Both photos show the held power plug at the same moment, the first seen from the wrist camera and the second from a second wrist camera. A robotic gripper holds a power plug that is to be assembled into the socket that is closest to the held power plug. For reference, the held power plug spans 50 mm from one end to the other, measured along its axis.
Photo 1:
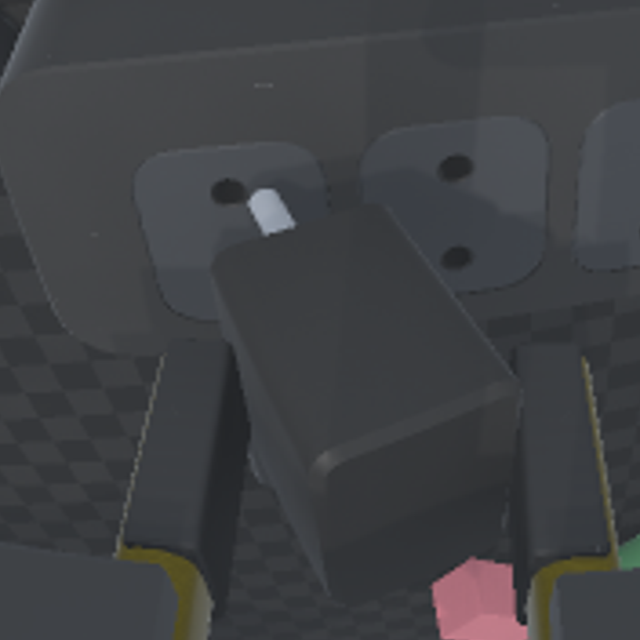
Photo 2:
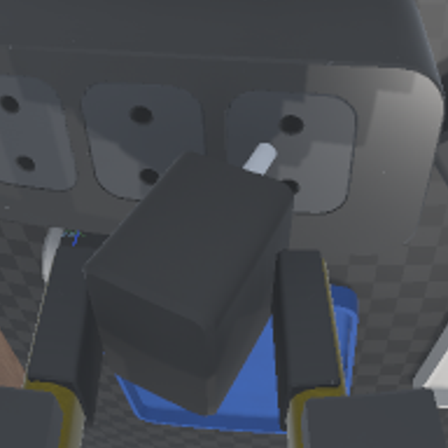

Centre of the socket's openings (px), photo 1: (238, 239)
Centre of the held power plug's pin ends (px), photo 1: (269, 247)
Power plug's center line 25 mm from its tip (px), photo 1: (335, 365)
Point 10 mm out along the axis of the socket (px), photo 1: (238, 285)
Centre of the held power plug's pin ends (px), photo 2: (265, 181)
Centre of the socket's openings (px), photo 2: (289, 157)
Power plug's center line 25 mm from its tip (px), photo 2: (215, 257)
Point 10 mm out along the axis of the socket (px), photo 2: (287, 187)
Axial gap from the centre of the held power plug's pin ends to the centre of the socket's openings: 5 mm
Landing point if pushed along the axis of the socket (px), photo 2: (267, 165)
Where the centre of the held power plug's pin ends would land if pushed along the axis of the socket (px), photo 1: (268, 223)

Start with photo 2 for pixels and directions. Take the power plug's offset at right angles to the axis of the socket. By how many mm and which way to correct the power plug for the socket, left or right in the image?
5 mm right

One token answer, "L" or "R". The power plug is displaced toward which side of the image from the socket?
L

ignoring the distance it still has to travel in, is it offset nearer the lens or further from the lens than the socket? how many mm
further from the lens, 3 mm

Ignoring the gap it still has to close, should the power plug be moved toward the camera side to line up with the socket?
Yes

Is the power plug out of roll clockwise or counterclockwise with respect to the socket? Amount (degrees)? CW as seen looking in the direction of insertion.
2° clockwise

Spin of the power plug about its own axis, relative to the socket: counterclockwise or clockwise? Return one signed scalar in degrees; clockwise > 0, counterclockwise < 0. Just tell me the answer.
2

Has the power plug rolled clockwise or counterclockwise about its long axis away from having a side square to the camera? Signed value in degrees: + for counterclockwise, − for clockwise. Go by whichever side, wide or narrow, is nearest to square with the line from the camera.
21
